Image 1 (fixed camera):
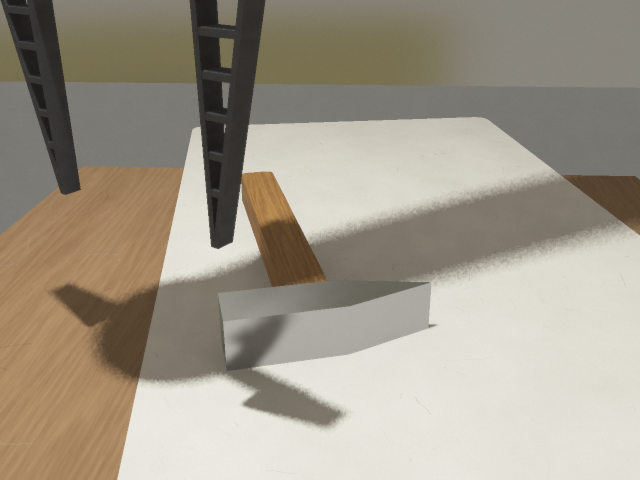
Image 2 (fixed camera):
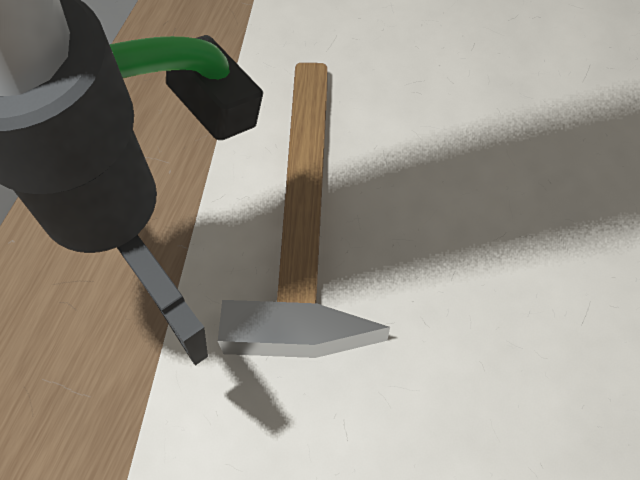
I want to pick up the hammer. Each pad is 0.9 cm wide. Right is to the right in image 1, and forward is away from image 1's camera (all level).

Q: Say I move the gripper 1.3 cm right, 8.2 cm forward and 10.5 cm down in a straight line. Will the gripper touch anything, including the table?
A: Yes.
